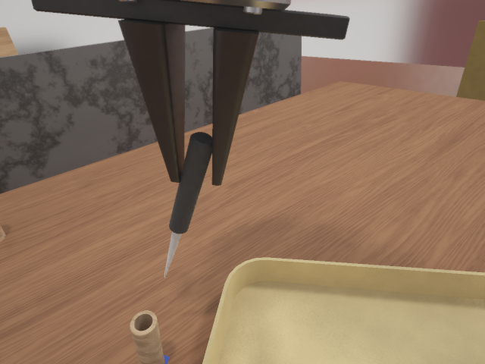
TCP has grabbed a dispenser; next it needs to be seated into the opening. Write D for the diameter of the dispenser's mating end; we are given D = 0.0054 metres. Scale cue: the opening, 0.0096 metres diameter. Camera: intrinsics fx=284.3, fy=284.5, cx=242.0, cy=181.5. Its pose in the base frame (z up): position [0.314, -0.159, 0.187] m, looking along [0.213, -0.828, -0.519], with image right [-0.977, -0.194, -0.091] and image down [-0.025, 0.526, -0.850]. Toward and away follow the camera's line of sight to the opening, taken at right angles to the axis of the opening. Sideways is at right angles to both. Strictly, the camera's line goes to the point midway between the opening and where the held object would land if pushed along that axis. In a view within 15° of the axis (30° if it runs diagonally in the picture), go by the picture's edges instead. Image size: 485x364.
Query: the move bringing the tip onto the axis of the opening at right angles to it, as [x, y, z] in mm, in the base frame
[1.8, 24.5, 0.3]
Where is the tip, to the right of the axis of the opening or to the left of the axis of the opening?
Right
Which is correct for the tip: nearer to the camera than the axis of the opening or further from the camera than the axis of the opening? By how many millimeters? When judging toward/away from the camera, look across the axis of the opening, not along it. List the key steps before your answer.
Tip at (164, 276), opening at (143, 322)
Gap along the axis ≈ 7.3 mm
Pushed straight in, it lands at (165, 284)
Its miss has a component of 29.3 px further from the camera
Scale that way ≈ 1.51 px/mm
Offset = 29.3 / 1.51 = 19.4 mm
Answer: Further, 19.4 mm
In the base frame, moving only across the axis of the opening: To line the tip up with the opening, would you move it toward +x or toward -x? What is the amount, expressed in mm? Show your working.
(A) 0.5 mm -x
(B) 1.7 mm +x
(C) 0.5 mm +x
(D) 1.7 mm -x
Move to the right ≈ -15.1 mm, along [-0.82, -0.56, -0.13]
Move further from the camera ≈ -19.4 mm, along [0.55, -0.83, 0.09]
x: -15.1 × -0.82 + -19.4 × 0.55 = 1.7 mm
Answer: B
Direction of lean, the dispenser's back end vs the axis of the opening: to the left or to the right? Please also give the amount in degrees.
Right, 11°
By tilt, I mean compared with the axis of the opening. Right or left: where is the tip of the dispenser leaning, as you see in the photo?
left
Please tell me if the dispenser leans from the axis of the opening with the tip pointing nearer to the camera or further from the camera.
Further
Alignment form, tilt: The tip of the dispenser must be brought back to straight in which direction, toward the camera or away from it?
The tip must be brought back 12° toward the camera.
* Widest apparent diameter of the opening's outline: 20 px
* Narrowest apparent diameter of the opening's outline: 15 px
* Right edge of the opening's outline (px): (152, 319)
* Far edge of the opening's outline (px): (142, 314)
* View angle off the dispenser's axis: 30°
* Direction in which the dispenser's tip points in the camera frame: [-0.31, 0.72, 0.62]
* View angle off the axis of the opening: 33°
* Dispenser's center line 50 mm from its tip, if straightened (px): (155, 210)
